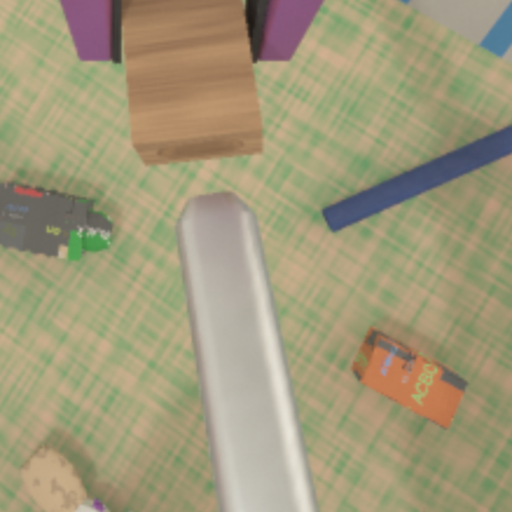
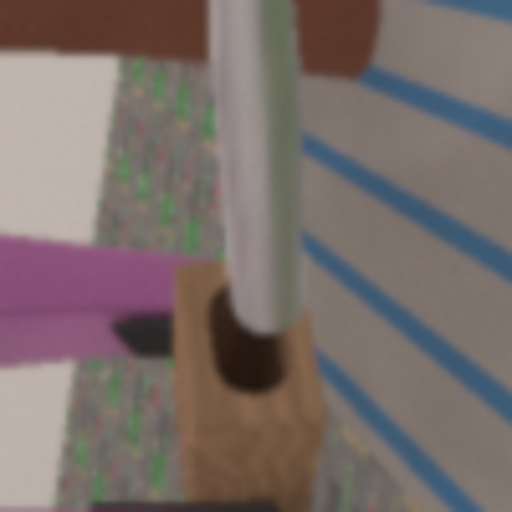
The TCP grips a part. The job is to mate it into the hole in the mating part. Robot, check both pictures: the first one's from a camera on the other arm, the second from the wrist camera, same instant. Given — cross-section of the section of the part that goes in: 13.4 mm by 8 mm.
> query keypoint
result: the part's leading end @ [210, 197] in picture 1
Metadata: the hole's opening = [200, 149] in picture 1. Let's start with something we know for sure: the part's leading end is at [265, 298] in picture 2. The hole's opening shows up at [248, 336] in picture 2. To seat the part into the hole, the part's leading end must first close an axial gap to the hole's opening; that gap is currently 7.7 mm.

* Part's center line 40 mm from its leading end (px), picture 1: [263, 483]
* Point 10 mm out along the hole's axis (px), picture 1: [207, 209]
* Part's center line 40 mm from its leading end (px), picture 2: [255, 78]
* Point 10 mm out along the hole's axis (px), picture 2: [251, 295]
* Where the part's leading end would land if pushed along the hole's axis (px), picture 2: [262, 330]
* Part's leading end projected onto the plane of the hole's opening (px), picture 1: [204, 151]
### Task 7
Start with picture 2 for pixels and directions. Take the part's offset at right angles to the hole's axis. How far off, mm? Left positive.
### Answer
-1.7 mm
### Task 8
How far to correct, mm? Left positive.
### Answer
1.7 mm
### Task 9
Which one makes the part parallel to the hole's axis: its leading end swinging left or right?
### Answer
Left
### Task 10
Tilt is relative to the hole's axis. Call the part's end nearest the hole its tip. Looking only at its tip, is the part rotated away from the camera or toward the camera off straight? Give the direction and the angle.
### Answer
Toward the camera, 3°
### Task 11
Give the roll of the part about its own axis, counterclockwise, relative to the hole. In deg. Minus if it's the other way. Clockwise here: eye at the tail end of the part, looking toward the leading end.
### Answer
0
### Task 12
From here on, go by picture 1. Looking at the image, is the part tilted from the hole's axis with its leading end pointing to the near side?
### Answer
No
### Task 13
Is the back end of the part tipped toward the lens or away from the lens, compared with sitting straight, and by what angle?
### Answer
Toward the lens, 4°
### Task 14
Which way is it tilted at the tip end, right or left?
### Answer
left
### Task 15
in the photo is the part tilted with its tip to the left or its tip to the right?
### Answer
left
